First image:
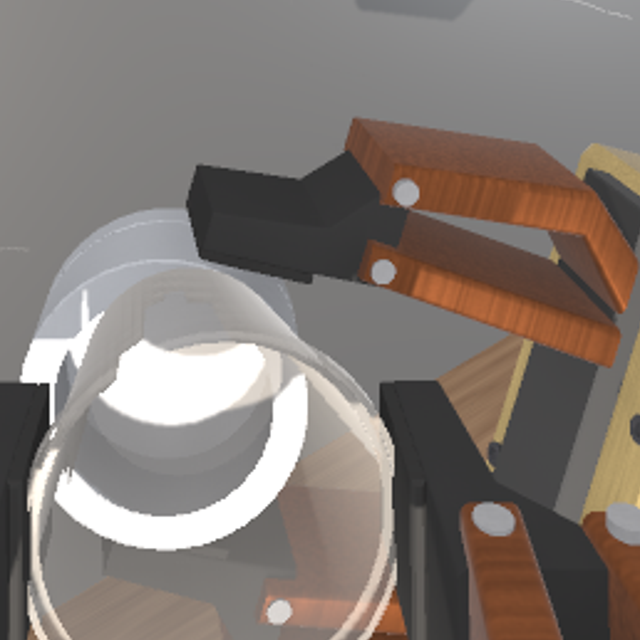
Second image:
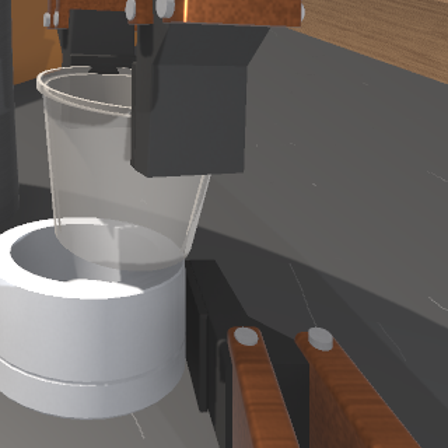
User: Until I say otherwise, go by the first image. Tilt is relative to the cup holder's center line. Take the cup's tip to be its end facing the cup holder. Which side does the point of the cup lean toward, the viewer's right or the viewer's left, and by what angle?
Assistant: The viewer's left, 8°

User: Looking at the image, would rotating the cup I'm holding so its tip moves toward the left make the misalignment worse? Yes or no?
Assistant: Yes

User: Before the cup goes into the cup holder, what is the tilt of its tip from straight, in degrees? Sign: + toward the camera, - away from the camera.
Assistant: -2°

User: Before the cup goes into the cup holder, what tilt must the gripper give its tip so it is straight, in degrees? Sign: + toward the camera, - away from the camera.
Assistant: +2°

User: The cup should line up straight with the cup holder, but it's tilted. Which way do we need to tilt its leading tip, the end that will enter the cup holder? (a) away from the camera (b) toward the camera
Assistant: b

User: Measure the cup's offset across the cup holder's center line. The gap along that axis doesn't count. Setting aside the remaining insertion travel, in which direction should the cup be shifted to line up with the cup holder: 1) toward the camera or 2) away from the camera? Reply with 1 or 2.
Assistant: 2

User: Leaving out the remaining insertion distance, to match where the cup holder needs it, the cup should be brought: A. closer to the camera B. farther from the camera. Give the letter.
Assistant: B

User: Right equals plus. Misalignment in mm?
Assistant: 4 mm

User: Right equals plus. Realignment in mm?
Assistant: -4 mm

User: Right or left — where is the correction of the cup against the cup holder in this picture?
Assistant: Left
